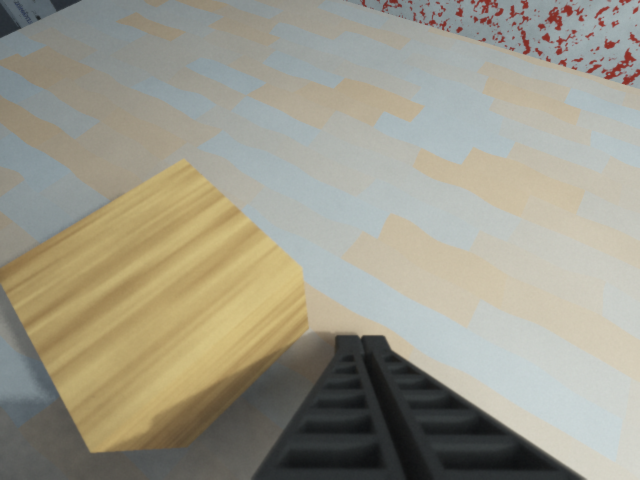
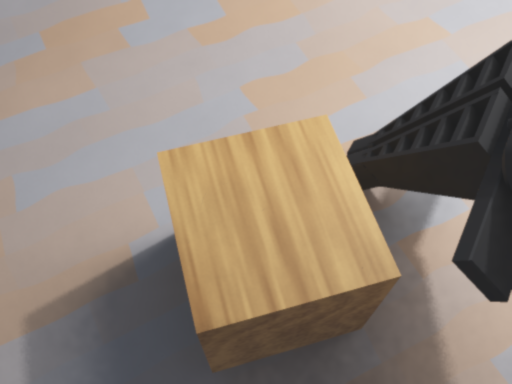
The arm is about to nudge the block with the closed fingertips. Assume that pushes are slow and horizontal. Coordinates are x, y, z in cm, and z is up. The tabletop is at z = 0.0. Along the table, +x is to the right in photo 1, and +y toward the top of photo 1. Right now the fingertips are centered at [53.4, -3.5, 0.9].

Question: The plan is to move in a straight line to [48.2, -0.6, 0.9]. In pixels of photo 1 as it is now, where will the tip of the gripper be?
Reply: [242, 289]

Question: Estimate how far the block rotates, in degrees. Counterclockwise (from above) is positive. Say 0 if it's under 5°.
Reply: 26
